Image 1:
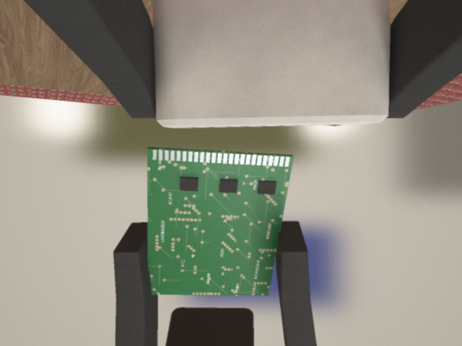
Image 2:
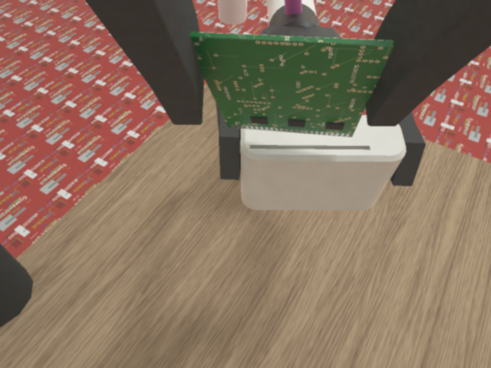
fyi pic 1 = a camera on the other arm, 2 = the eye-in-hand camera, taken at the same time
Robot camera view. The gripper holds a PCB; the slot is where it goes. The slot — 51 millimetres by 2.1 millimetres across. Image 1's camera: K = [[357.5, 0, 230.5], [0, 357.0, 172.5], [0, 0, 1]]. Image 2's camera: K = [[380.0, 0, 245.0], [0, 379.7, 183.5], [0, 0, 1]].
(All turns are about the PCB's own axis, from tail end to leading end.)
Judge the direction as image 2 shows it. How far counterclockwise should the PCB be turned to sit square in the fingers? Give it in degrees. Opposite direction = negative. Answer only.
+7
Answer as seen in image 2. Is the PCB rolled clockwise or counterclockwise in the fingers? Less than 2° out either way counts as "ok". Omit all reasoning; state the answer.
clockwise
